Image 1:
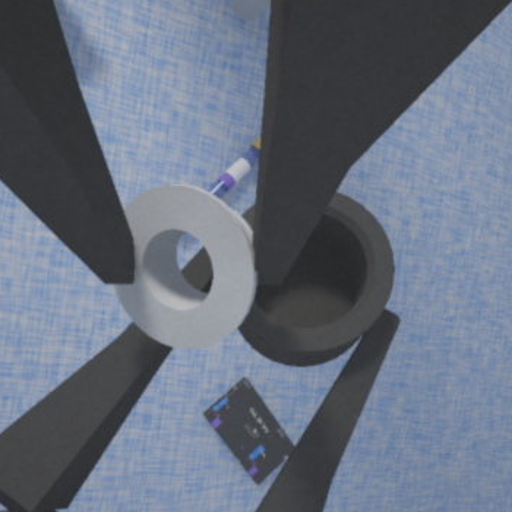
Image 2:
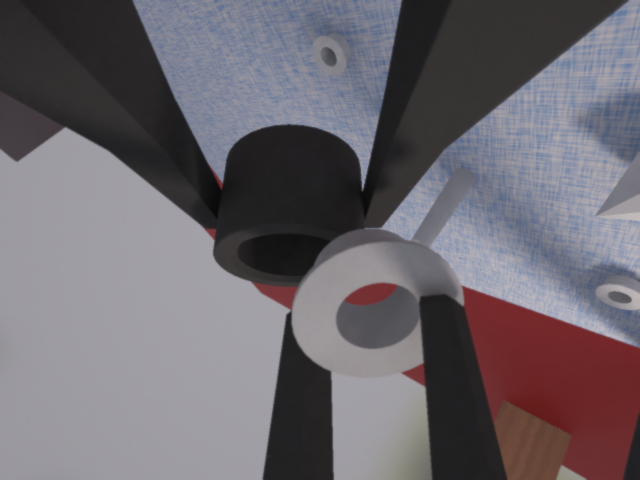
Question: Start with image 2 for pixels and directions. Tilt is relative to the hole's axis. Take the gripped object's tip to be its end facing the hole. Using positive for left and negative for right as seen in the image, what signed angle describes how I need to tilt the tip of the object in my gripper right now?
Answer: -4°

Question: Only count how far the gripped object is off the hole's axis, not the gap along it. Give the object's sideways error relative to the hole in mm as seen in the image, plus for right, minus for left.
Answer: +23.0 mm

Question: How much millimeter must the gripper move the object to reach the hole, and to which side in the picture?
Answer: 23.0 mm to the left

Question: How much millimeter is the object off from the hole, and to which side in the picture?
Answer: 23.0 mm to the right

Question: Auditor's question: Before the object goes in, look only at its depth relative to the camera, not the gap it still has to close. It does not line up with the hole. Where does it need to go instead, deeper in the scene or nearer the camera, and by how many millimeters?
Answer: Deeper in the scene, 14.8 mm

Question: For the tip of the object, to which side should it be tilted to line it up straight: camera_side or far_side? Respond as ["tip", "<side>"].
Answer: ["tip", "camera_side"]

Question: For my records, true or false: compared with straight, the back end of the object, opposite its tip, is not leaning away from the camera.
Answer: True
